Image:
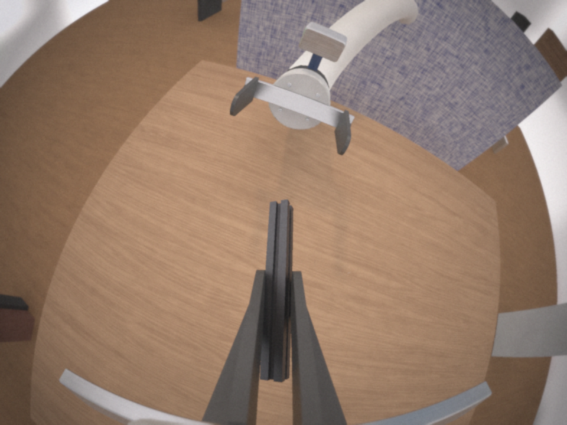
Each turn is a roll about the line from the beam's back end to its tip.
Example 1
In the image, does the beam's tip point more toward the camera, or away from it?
away

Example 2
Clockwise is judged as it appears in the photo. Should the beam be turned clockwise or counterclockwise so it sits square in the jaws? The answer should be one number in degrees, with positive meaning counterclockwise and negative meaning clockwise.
-21
